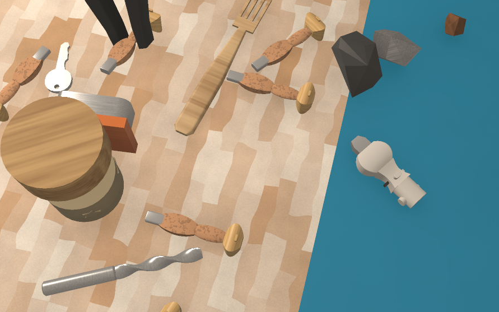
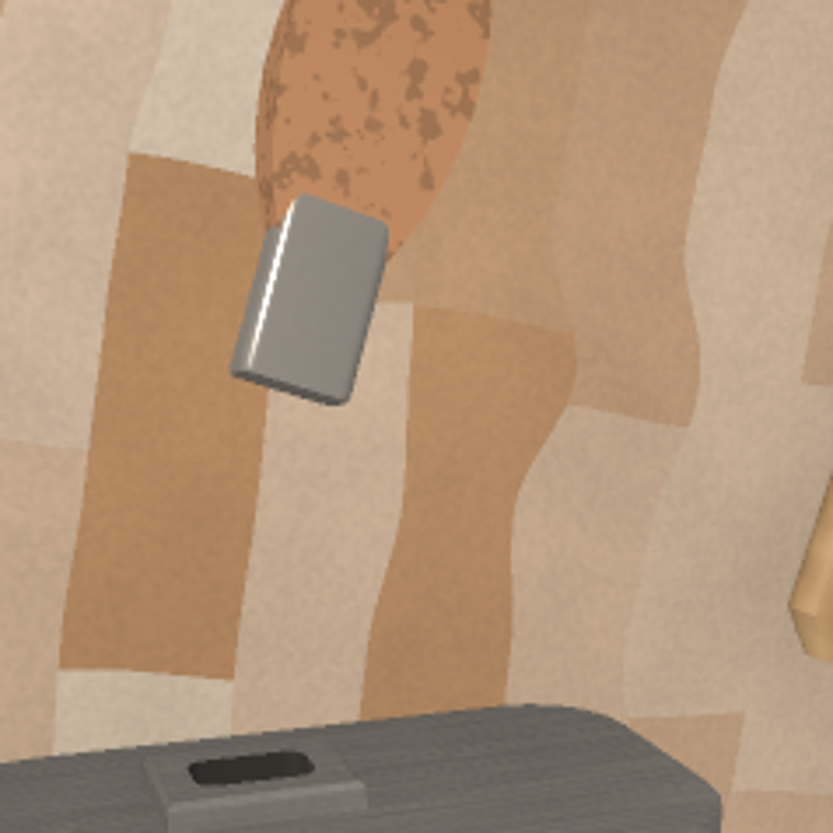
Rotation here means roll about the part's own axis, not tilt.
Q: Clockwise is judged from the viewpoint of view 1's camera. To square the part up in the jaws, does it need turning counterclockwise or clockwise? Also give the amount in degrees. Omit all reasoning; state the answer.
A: 20° counterclockwise
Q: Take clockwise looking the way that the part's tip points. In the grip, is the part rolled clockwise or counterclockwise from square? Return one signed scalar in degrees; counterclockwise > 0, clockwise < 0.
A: +20
